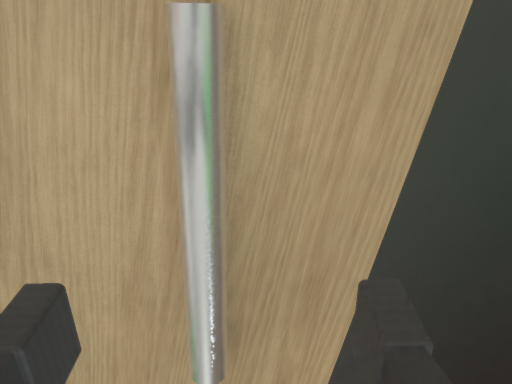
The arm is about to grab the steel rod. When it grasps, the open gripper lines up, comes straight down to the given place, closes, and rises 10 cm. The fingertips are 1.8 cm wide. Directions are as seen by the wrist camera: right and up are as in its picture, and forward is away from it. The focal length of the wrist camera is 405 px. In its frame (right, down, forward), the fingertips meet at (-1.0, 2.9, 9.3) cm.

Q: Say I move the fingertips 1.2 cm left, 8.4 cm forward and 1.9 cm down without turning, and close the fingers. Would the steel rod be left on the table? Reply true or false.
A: false

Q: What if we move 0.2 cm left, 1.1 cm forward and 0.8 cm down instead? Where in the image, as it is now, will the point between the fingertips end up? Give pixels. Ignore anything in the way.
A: (211, 336)
